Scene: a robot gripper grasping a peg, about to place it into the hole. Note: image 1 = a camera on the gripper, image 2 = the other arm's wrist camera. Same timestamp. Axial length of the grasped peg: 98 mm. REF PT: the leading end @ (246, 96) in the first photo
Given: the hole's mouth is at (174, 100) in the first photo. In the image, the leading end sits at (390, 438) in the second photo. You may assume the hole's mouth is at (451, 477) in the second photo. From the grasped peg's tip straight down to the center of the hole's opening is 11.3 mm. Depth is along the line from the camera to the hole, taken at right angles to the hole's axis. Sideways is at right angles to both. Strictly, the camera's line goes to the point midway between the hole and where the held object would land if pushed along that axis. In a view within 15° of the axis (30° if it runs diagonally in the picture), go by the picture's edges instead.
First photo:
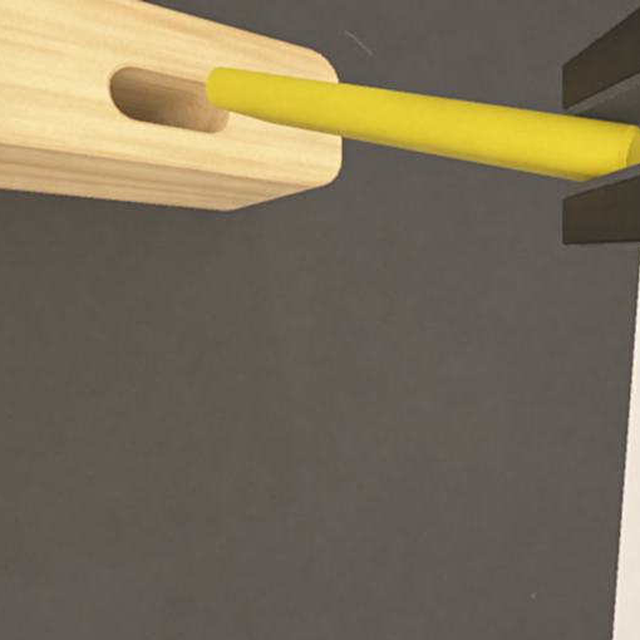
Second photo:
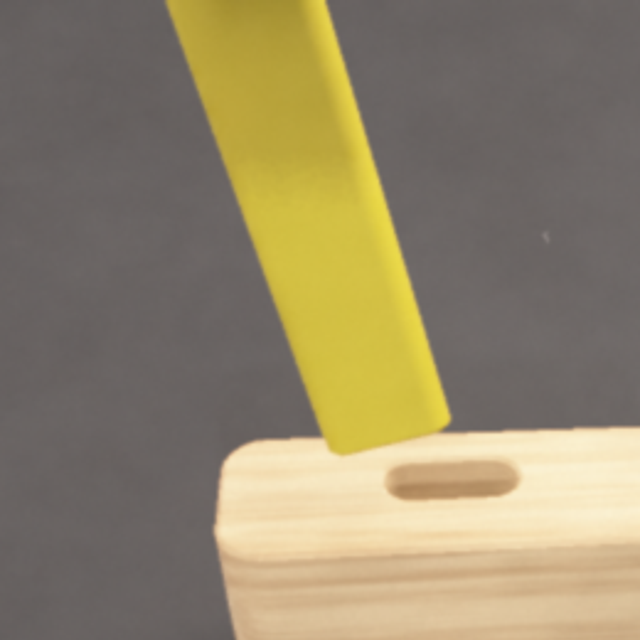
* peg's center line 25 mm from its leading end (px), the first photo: (327, 109)
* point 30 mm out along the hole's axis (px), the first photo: (237, 66)
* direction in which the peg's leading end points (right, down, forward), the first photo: [-0.84, -0.27, 0.47]
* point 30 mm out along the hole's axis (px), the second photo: (450, 356)
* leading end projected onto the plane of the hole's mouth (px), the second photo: (393, 481)
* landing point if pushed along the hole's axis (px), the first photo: (223, 107)
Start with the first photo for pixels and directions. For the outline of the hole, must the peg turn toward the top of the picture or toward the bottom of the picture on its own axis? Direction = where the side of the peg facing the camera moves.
down
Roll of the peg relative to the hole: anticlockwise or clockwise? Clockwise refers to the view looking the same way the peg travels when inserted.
clockwise
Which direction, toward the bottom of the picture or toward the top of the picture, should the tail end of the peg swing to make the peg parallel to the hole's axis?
up
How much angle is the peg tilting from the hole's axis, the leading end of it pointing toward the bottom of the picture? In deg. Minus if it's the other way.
-21.9
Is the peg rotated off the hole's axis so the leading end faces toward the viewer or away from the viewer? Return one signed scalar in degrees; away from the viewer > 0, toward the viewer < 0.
-3.0
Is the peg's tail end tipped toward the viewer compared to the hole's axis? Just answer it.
no
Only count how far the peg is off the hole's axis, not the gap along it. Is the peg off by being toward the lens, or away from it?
Away from the lens, 10 mm.
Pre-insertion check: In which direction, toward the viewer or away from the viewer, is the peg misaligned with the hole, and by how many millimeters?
Away from the viewer, 10 mm
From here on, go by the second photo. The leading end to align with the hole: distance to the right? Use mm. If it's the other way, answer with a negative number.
12
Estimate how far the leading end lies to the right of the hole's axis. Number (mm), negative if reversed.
-12
